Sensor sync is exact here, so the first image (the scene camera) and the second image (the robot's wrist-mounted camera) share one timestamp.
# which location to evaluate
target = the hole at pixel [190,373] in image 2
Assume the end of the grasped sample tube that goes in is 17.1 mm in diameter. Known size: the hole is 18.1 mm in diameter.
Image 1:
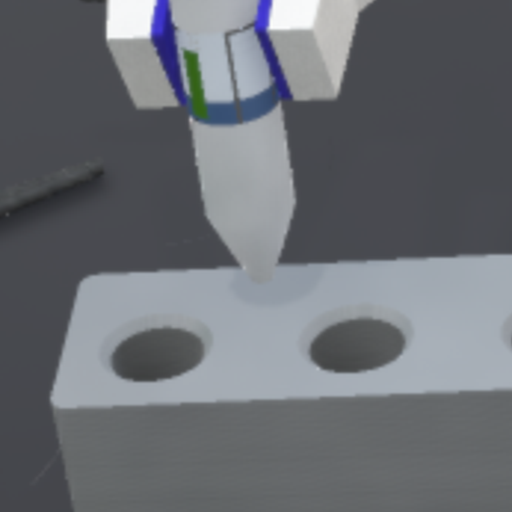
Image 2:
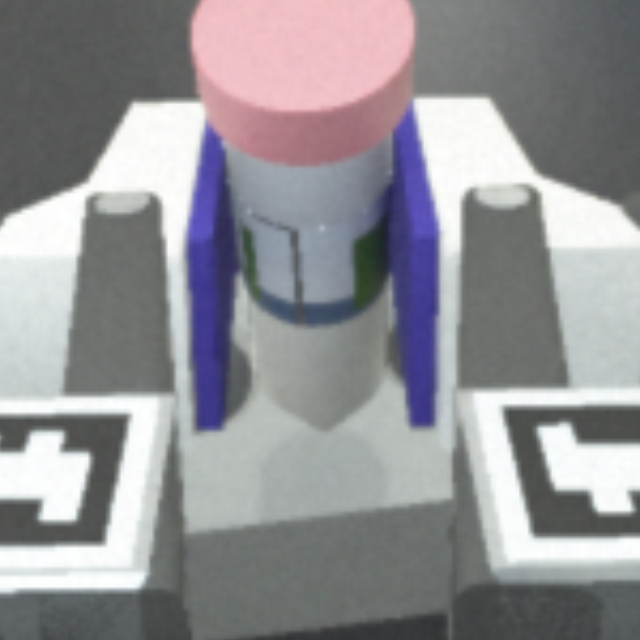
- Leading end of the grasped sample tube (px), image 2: (324, 416)
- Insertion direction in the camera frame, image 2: [0.07, 0.71, 0.70]
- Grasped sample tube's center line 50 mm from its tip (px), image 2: (311, 194)
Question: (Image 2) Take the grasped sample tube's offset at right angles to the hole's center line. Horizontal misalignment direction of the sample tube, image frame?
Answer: right
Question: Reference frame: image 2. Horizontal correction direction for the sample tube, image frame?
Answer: left
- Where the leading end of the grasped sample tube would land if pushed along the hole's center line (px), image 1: (265, 300)
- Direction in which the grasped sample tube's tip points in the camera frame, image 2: [0.04, 0.65, 0.76]
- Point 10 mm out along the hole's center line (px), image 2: (180, 333)
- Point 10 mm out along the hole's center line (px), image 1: (349, 294)
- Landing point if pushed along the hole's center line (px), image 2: (326, 437)
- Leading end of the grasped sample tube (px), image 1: (262, 277)
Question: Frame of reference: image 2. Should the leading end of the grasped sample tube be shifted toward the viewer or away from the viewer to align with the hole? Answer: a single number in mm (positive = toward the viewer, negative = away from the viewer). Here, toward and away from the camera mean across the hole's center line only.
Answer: -15
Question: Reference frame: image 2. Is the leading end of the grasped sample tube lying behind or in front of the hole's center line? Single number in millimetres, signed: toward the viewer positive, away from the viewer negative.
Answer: +15
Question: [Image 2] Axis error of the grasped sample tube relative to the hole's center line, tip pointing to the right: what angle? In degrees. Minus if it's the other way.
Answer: -1
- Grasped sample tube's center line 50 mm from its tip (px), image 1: (223, 40)
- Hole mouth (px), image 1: (355, 338)
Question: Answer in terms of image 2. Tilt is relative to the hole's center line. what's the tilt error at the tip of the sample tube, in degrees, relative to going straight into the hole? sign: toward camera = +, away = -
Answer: -5°
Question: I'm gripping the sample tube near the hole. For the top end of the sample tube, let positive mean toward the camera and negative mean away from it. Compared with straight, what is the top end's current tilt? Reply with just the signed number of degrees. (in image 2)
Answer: 5
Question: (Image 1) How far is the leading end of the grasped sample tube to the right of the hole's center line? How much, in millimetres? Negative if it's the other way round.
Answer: -16
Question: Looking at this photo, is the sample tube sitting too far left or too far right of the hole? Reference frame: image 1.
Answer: It's sitting too far left.
